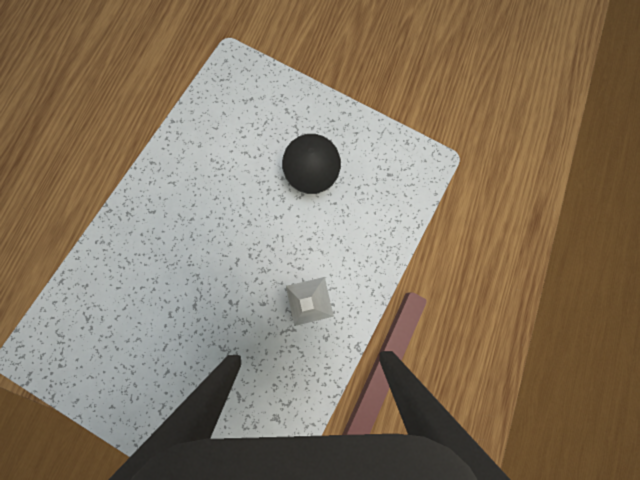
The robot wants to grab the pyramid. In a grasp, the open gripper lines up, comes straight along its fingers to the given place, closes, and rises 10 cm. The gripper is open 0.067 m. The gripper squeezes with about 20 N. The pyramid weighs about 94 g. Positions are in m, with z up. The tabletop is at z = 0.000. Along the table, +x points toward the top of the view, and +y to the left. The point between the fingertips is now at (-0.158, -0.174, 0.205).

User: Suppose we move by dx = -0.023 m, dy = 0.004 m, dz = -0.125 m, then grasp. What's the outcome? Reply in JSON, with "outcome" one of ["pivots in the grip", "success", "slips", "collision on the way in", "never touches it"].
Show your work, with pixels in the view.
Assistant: Open fingertips: (270, 357) and (346, 355)
Their height above the table: 0.080 m
Way in: clear.
Between the pads: nothing. They close 0.034 m to the side of it.
Answer: {"outcome": "never touches it"}

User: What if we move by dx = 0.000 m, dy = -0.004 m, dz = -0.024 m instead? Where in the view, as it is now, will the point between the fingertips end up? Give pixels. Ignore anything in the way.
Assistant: (318, 349)

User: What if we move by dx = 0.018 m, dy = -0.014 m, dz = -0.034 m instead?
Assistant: (335, 316)

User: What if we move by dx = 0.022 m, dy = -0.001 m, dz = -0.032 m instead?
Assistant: (313, 309)

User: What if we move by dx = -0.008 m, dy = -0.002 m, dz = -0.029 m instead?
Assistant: (314, 362)
